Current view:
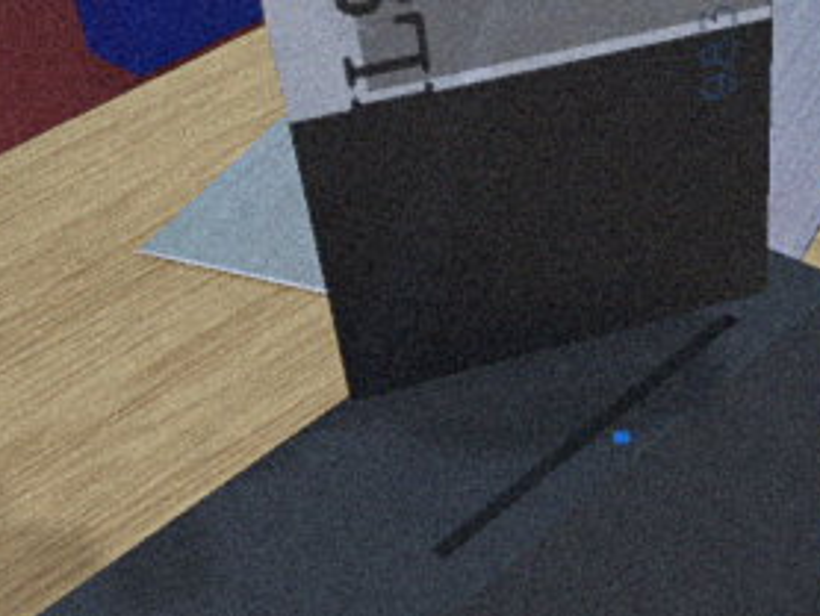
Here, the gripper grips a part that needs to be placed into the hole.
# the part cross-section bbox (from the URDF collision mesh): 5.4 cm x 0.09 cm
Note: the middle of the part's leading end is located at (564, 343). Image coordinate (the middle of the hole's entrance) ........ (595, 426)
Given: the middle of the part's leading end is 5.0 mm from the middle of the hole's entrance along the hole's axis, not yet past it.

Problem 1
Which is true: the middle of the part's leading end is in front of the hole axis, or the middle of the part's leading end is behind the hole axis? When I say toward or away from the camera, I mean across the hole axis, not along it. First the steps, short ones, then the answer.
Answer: Tip at (564, 343), hole at (595, 426)
Gap along the axis ≈ 5.0 mm
Pushed straight in, it lands at (567, 376)
Its miss has a component of 52.0 px away from the viewer
Scale that way ≈ 5.07 px/mm
Offset = 52.0 / 5.07 = 10.3 mm
Answer: Behind
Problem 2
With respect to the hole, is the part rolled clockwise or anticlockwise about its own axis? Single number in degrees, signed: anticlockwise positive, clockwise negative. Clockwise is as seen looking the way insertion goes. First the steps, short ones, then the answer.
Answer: Across its tip, its midline runs from (361, 397) to (755, 293)
Matched to the hole, that would run from (419, 453) to (691, 248)
So it's rolled about 30° clockwise
Answer: -30
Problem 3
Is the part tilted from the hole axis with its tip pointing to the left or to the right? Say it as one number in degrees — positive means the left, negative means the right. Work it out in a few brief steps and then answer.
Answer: Tip at (564, 343)
30 mm back along its center line: (543, 113)
If it were straight, that would be at (543, 113)
The difference has a component of 0.0 px to the left
At about 9.25 px/mm, that's 0.0 / 9.25 = 0.0 mm
Its upper end leans asin(0.0 / 30) = 0° that way
Answer: 0
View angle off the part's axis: 54 deg
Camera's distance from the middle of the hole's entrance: 19.4 cm
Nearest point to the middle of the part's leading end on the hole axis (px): (593, 393)
